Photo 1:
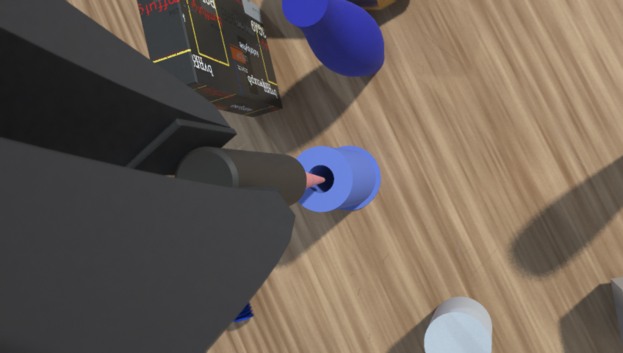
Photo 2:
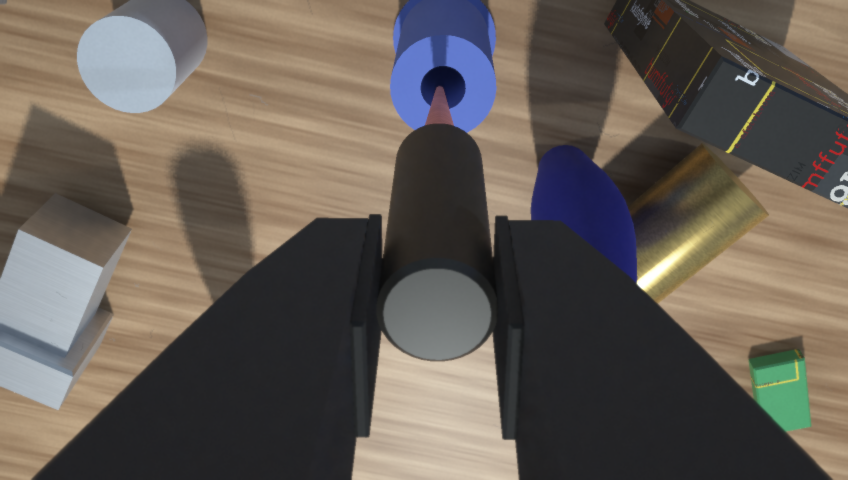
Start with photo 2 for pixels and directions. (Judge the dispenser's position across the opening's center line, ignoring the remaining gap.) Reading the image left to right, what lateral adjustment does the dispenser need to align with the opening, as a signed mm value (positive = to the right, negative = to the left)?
+0.8 mm

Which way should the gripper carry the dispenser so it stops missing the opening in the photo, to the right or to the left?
It should carry it to the right.

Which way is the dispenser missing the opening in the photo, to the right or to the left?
It's missing it to the left.
